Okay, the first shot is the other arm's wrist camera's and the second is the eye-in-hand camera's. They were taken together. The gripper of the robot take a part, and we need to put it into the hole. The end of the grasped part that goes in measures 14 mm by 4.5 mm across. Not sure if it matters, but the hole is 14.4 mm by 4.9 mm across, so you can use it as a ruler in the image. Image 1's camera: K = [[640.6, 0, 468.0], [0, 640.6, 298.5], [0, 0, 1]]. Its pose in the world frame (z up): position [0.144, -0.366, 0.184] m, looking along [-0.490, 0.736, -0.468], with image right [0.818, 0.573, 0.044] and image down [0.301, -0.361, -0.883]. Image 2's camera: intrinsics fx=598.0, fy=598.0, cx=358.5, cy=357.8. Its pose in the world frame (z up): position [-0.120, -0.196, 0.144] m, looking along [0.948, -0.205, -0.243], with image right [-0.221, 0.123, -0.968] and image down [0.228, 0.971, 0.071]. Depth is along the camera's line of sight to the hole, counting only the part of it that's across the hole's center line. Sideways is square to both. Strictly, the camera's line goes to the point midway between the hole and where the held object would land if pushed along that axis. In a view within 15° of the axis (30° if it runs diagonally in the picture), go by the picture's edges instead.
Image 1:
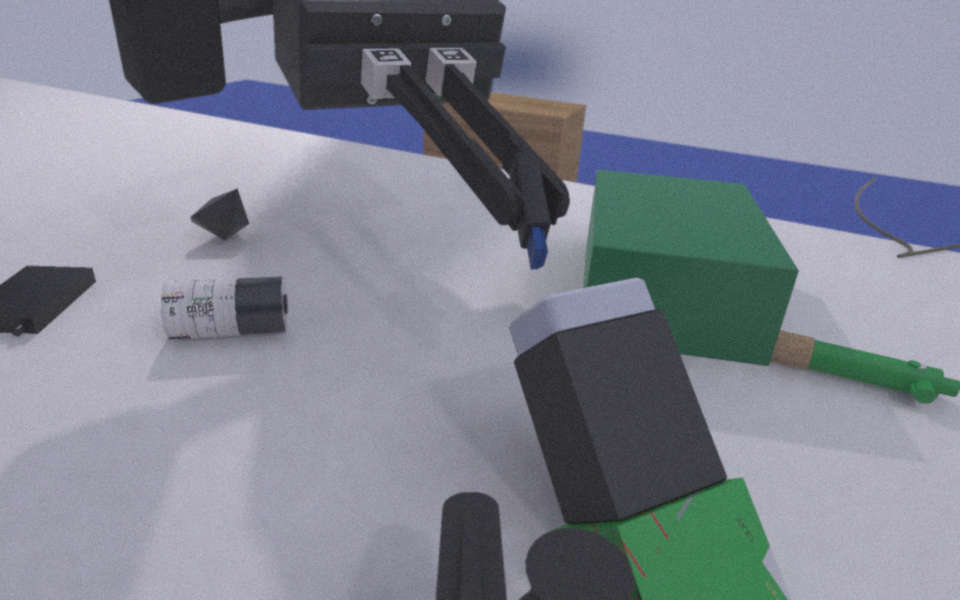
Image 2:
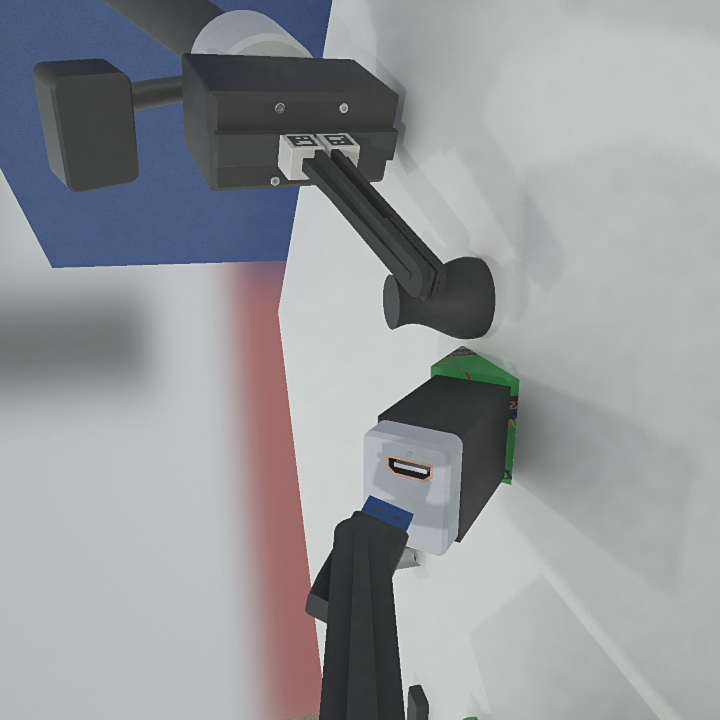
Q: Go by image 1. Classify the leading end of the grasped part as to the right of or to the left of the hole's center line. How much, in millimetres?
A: Right, 3 mm
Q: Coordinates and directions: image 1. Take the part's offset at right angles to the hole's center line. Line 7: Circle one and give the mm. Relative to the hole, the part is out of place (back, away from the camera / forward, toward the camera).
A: Back, away from the camera, 4 mm
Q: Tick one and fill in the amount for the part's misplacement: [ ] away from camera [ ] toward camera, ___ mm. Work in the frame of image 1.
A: Away from camera, 4 mm
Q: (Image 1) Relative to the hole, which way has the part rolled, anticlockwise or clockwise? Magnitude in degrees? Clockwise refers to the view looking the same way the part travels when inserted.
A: Clockwise, 16°
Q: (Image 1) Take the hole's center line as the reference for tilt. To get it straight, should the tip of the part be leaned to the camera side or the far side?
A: Lean it 12° to the far side.
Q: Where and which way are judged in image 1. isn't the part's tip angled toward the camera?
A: yes
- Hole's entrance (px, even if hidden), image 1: (546, 307)
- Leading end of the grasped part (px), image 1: (539, 260)
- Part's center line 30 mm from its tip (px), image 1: (526, 186)
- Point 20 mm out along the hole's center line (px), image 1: (527, 252)
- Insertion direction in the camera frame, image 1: [0.29, 0.93, -0.24]
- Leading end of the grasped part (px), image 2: (390, 509)
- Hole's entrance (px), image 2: (409, 469)
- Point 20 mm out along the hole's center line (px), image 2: (380, 496)
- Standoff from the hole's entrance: 17 mm
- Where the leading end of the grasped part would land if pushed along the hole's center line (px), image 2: (414, 484)
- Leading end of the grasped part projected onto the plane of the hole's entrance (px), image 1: (555, 307)
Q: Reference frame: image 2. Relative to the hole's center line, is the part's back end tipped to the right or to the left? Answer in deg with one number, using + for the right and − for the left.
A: 12
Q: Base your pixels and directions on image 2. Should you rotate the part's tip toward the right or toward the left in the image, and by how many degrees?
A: Toward the right, 12°
